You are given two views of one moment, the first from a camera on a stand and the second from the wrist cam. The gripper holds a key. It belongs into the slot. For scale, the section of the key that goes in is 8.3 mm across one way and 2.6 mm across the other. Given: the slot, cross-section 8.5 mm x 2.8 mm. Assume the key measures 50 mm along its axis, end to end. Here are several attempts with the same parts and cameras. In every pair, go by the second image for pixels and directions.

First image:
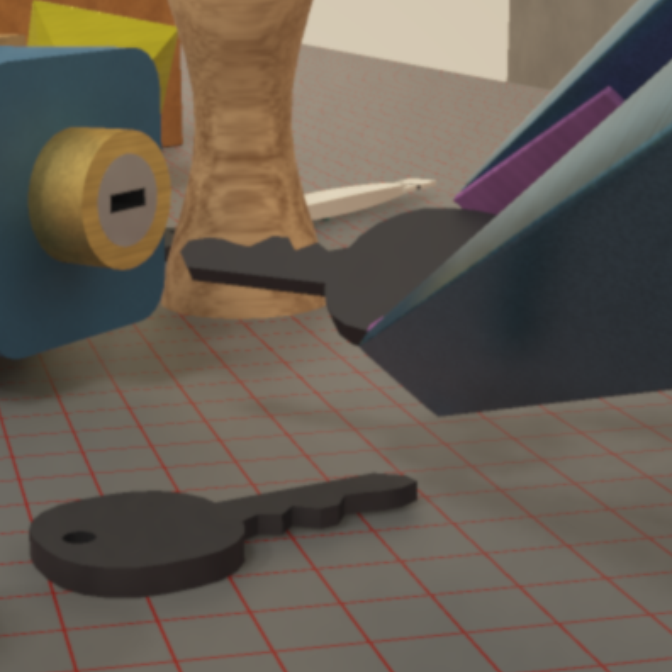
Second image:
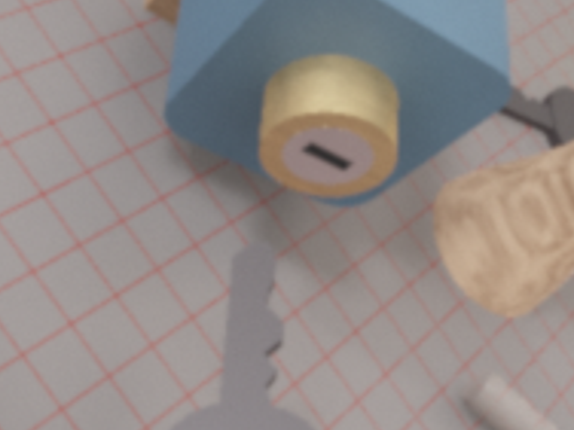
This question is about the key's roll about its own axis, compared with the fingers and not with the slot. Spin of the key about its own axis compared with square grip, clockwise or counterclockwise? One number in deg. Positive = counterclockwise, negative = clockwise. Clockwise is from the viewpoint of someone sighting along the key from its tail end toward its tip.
0

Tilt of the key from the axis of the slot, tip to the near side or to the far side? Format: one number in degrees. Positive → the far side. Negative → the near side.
0

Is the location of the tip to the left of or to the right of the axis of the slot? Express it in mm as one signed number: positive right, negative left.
-9.1

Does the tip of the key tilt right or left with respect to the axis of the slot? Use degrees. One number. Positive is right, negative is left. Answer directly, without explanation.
-1

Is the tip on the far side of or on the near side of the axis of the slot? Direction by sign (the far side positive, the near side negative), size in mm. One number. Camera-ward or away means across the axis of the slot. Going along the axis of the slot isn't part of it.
0.6

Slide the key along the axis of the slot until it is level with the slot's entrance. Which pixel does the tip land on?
[269, 154]

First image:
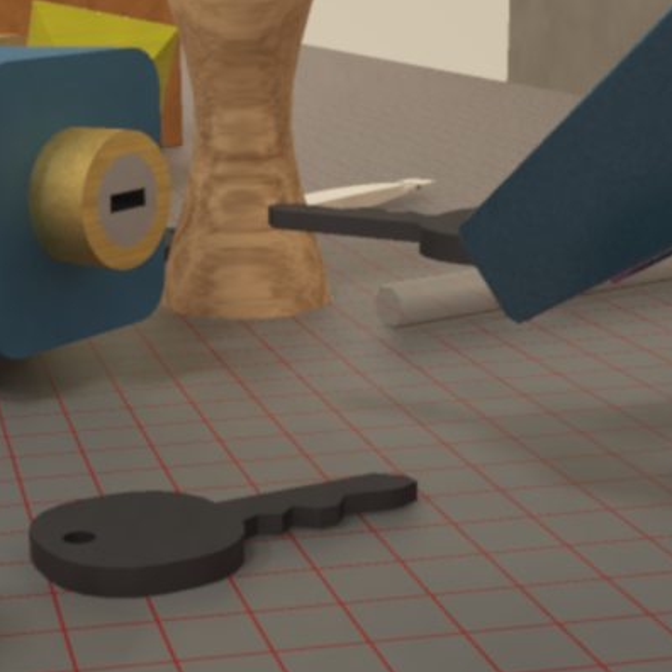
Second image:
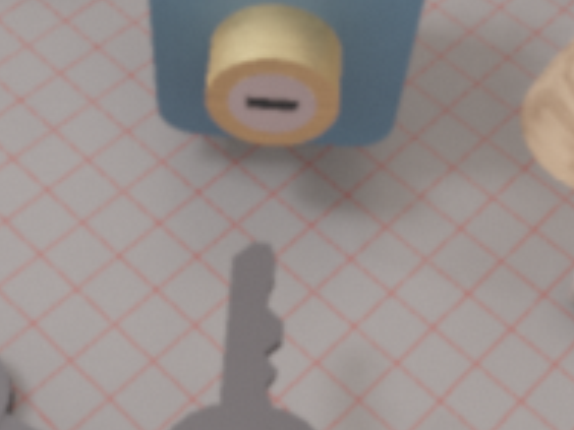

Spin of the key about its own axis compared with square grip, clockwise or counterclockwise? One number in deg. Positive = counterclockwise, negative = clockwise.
0

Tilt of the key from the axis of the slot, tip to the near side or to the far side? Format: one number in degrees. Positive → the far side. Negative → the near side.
0

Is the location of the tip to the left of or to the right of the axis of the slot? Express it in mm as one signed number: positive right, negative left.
0.0

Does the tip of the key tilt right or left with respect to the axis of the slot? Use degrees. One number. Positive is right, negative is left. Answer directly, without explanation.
0

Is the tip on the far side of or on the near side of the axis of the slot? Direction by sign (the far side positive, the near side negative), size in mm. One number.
0.0

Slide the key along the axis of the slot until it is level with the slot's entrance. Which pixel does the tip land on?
[272, 104]
